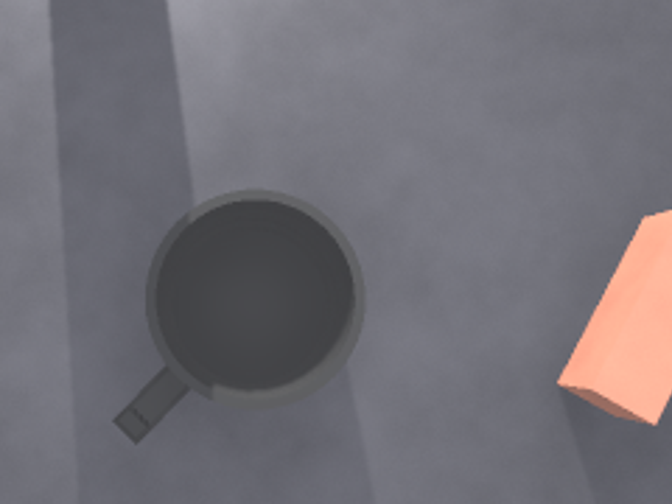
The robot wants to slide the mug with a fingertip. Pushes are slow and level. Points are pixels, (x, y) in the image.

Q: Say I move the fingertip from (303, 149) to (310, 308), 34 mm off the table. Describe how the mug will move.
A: It slides, and turns clockwise by about 45° (seen from above).

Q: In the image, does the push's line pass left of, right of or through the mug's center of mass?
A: Right of it
